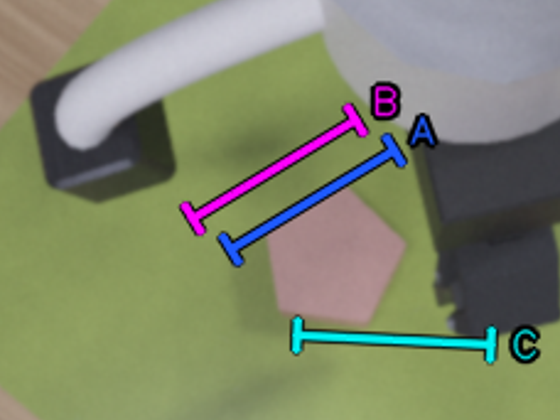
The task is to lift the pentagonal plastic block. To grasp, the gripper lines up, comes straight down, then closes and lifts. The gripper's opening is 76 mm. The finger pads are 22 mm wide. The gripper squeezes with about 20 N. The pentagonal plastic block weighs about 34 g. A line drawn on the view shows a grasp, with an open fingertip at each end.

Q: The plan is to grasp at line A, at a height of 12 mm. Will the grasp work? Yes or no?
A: Yes
